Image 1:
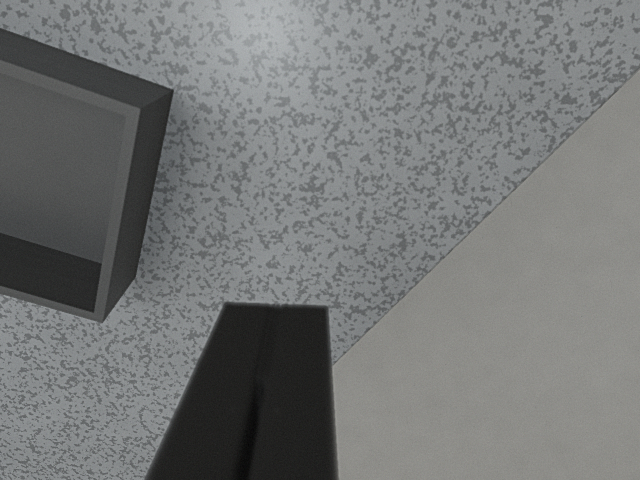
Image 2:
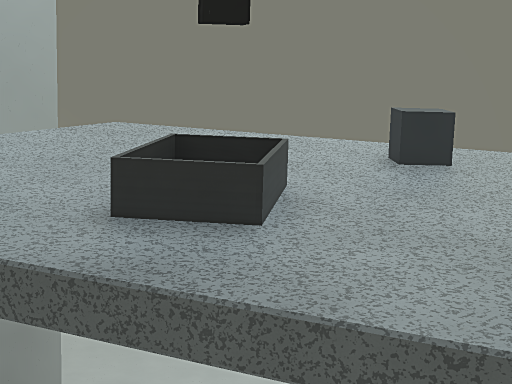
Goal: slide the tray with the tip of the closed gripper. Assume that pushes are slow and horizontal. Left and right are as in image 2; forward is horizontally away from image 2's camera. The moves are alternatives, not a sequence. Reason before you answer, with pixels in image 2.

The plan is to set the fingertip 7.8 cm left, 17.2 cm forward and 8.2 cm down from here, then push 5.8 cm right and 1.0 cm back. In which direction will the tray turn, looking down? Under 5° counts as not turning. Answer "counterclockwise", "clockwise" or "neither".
Center of mass: (210, 181)
Path: (122, 144) to (202, 148)
Looking along the push, its line passes 2.2 cm left of the center of mass.
Pushing on the left turns it clockwise.
Answer: clockwise

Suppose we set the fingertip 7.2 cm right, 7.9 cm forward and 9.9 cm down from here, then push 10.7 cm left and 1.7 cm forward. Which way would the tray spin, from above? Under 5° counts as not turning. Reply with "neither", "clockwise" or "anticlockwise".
Center of mass: (210, 181)
Path: (342, 197) to (169, 188)
Looking along the push, its line passes 4.5 cm left of the center of mass.
Pushing on the left turns it clockwise.
Answer: clockwise

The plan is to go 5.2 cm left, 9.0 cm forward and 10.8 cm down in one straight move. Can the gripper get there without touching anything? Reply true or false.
Path of the gripper's tip: (223, 23) to (143, 203)
Height above the table: 11.3 cm to 0.5 cm
After 10.8 cm, a finger hits the tray at (181, 160).
Answer: false
